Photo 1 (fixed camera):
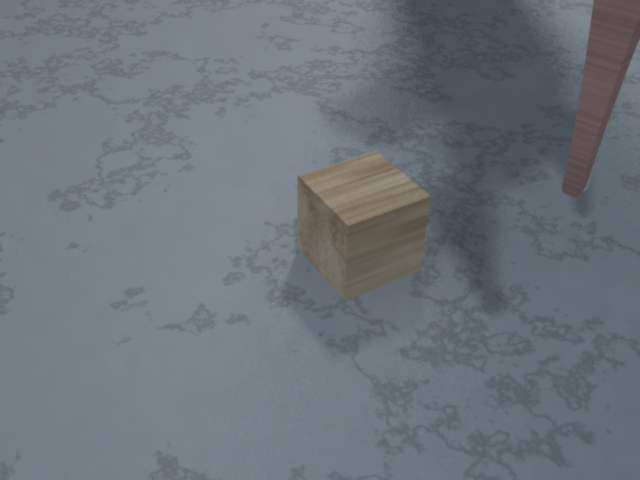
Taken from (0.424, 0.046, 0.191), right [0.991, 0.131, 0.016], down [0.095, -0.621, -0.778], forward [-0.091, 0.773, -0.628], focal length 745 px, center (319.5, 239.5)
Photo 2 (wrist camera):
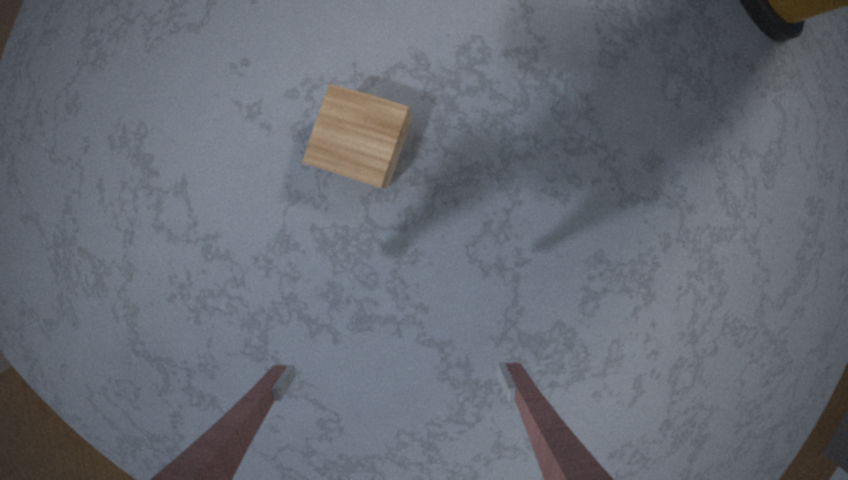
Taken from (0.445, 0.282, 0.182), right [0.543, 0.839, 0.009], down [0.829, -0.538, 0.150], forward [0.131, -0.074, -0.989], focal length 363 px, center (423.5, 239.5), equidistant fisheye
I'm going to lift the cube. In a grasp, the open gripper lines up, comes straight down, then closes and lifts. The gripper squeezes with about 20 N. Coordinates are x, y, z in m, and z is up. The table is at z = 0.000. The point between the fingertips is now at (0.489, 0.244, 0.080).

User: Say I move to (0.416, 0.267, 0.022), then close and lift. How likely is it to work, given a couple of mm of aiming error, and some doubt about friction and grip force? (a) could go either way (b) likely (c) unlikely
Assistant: b

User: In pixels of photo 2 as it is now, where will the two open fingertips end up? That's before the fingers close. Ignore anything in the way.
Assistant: (285, 155) and (428, 147)

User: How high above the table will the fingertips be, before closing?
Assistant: 0.022 m
